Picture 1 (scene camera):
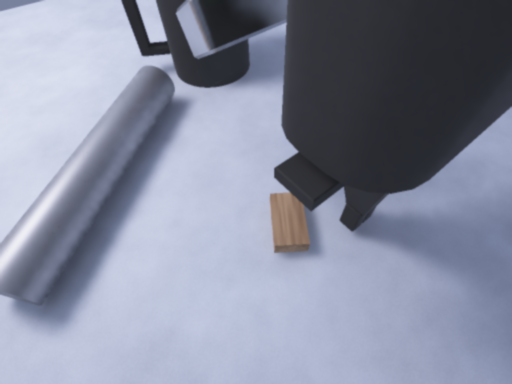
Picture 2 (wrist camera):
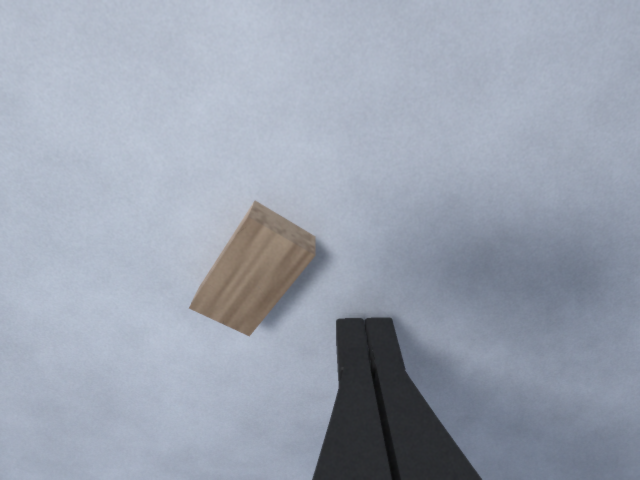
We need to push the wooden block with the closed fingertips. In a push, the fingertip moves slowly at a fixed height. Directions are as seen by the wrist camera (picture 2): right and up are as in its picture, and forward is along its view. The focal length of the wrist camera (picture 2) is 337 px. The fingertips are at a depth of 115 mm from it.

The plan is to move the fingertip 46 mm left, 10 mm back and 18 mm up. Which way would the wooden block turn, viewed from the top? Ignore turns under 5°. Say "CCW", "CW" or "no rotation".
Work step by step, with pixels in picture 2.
The push goes from [363, 329] to [219, 281].
In picture 2, it goes mostly left.
The center of mass is at [252, 272].
The push's line passes below the center of mass.
Pushing left, below the center of mass, turns it clockwise.
Answer: CW

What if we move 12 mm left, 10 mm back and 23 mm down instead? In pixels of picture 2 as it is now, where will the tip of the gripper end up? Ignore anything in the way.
[329, 412]

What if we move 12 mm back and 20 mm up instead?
[368, 273]
